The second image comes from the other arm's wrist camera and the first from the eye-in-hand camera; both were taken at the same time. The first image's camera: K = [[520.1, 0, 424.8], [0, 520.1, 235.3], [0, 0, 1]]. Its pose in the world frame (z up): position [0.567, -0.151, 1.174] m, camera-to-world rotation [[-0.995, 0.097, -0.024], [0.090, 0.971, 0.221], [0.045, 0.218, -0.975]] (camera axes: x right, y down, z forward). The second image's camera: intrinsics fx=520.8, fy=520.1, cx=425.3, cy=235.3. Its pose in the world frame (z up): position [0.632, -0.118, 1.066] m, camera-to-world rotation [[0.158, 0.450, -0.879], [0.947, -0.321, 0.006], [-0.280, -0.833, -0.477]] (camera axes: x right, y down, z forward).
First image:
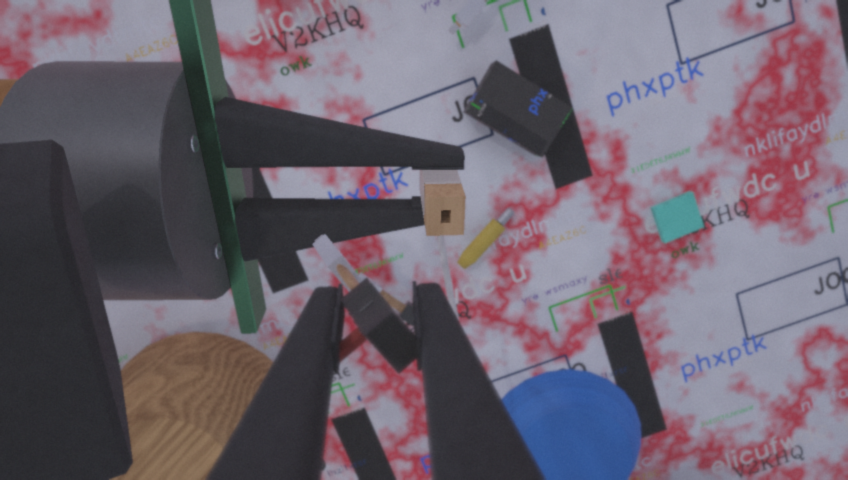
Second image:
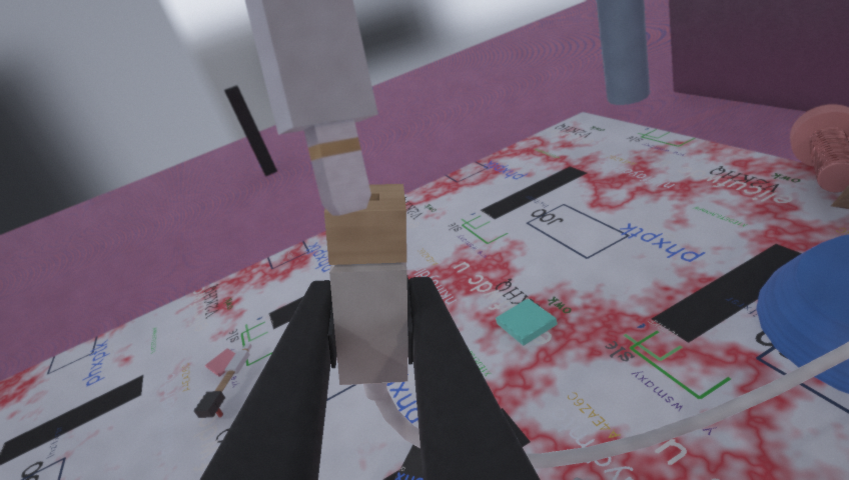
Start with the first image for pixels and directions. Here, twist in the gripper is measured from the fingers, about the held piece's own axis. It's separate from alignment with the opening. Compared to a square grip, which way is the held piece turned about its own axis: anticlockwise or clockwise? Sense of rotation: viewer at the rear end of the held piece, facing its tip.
Anticlockwise

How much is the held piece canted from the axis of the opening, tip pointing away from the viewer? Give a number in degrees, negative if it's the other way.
12

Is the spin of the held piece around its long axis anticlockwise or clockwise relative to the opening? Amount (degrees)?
32° anticlockwise

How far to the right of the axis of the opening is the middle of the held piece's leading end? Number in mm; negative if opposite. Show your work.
Tip at (321, 241), opening at (445, 216)
Gap along the axis ≈ 12.1 mm
Pushed straight in, it lands at (326, 219)
Its miss has a component of 119.1 px to the left
Scale that way ≈ 3.71 px/mm
Offset = 119.1 / 3.71 = 32.1 mm
Final answer: -32.1

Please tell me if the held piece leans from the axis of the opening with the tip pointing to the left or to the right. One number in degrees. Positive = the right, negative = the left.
-19

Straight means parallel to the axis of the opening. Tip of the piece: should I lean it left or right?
Right.
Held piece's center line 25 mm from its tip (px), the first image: (347, 276)
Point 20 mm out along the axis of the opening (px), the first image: (454, 255)
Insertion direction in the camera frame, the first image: [-0.07, -0.49, 0.87]
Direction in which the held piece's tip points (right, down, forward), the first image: [-0.39, -0.28, 0.88]
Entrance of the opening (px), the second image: (366, 197)
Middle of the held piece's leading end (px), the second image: (349, 212)
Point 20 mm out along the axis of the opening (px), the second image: (359, 61)
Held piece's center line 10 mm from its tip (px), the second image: (322, 98)
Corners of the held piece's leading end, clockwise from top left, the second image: (332, 215), (358, 209), (366, 208), (340, 215)
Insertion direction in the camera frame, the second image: [-0.01, 0.89, 0.45]
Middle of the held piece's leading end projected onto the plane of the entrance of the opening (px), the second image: (356, 323)
